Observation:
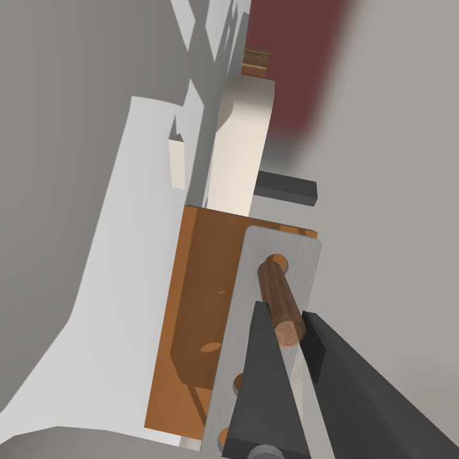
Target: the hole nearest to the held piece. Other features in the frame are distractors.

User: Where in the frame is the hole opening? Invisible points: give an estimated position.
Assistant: (276, 265)

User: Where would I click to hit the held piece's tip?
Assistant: (269, 271)

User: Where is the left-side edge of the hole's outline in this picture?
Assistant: (263, 265)

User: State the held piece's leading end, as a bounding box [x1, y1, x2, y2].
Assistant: [260, 262, 278, 279]

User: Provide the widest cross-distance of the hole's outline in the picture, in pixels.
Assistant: 25 px

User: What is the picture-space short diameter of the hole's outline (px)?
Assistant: 24 px

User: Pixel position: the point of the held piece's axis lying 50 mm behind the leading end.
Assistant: (281, 313)

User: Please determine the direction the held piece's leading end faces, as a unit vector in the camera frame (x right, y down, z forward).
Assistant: [0.03, -0.23, 0.97]

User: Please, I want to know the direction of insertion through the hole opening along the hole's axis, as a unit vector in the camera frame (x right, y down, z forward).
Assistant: [0.05, -0.10, 0.99]

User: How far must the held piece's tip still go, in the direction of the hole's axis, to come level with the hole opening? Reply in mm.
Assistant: Can't tell exactly when looking along the axis: roughly 0 to 17 mm. A side view would settle it.

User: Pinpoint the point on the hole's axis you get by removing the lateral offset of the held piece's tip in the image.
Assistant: (277, 267)

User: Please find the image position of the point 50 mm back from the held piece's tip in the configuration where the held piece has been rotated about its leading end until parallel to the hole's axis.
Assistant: (279, 299)

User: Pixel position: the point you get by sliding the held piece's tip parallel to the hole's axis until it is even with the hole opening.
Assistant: (268, 269)

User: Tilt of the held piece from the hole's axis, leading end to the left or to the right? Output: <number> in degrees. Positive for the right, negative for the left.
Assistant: -1

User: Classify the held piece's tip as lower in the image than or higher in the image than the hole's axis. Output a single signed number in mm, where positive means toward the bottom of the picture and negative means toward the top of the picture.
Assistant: 2

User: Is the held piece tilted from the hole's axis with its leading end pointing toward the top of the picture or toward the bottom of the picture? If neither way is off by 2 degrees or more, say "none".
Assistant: Up

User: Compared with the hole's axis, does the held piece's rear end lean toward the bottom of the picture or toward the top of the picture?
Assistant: Down
